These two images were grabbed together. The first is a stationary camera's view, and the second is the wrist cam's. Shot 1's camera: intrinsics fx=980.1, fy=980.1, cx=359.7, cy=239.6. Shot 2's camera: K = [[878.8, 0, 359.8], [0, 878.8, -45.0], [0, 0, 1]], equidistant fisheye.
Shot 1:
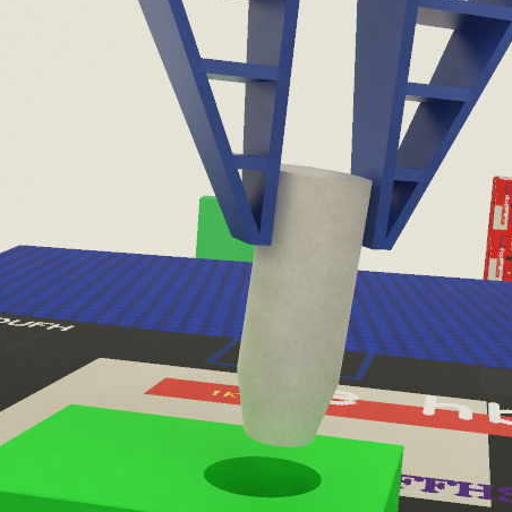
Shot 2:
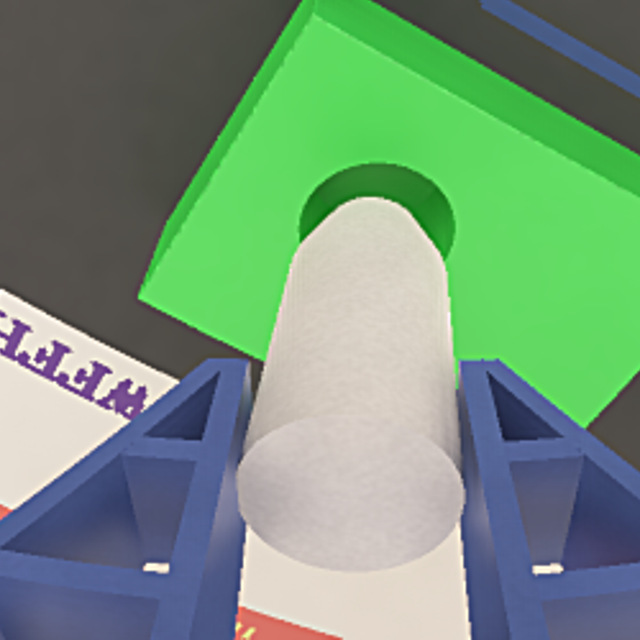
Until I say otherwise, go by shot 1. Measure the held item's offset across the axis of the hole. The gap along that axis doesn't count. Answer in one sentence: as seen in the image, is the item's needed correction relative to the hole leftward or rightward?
Its needed correction is leftward.

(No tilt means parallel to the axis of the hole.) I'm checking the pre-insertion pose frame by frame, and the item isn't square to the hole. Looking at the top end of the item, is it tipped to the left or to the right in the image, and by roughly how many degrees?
To the right, about 4°

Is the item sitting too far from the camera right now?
No

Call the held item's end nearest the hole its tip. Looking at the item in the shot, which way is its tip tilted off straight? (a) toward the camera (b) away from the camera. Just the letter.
b

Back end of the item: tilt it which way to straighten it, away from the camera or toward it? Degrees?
Away from the camera, 4°
